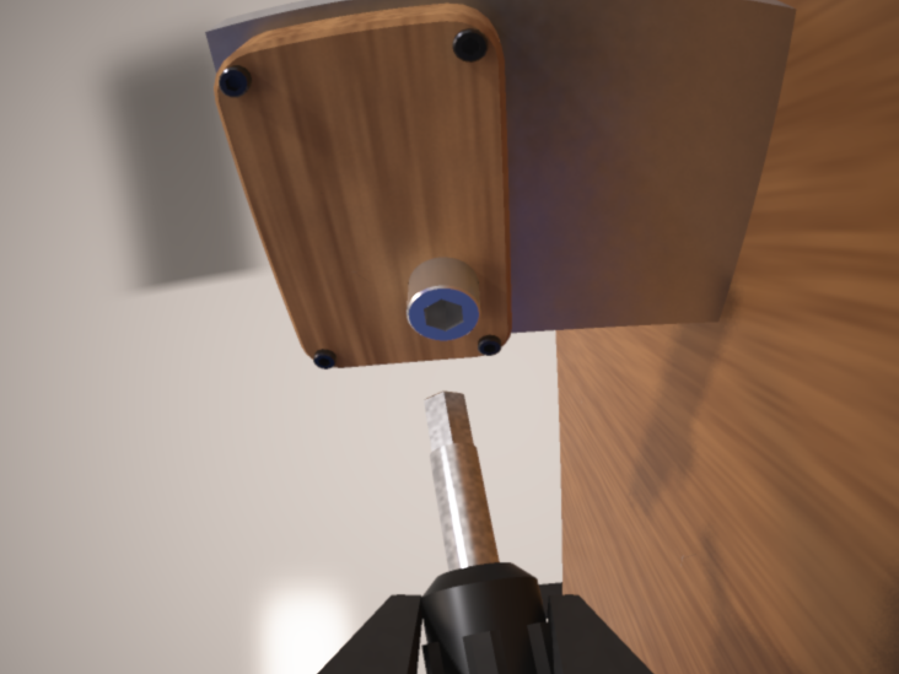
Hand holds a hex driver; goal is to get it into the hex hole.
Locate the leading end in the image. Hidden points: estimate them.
(444, 400)
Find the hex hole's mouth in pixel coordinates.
(443, 315)
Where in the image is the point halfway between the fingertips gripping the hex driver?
(485, 604)
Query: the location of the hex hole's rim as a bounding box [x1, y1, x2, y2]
[423, 299, 463, 330]
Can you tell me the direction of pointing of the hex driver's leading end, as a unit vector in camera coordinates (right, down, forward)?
[-0.19, -0.87, 0.45]
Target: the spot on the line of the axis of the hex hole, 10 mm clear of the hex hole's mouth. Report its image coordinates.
(443, 351)
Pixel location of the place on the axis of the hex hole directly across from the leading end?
(444, 399)
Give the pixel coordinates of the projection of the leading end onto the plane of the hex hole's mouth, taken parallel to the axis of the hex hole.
(443, 315)
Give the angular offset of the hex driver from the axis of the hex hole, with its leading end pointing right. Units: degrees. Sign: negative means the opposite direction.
-8
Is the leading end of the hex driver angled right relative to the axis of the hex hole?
no
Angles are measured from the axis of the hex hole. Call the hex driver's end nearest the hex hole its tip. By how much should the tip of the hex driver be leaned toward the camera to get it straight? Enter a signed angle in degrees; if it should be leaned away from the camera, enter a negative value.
-12°
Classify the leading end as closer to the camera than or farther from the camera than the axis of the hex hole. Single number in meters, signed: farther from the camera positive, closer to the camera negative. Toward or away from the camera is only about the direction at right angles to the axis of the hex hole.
0.0001
